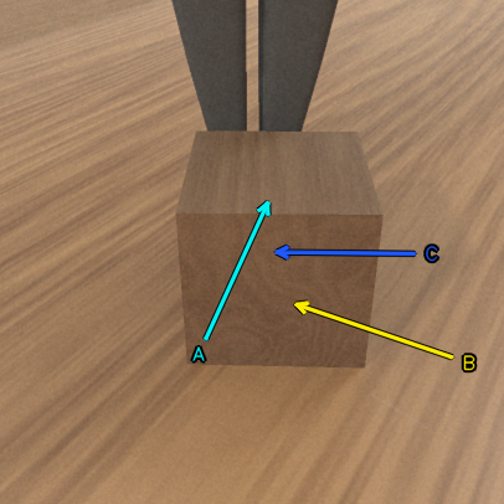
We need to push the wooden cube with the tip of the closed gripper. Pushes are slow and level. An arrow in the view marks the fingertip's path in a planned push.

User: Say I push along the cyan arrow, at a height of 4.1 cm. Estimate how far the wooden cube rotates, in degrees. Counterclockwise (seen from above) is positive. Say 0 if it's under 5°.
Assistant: 0
